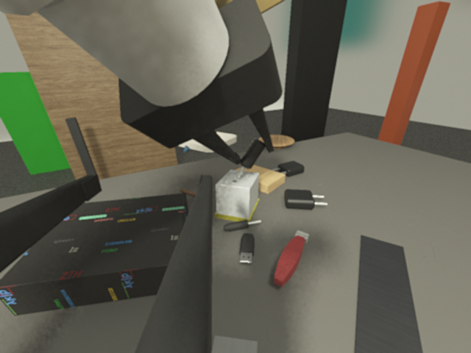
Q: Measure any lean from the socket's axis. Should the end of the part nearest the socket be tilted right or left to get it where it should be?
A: right
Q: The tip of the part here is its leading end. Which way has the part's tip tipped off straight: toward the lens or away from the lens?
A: Toward the lens, by 8°.
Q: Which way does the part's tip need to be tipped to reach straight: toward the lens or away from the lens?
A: Away from the lens, by 8°.
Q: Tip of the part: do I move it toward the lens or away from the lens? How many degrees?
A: Away from the lens, 8°
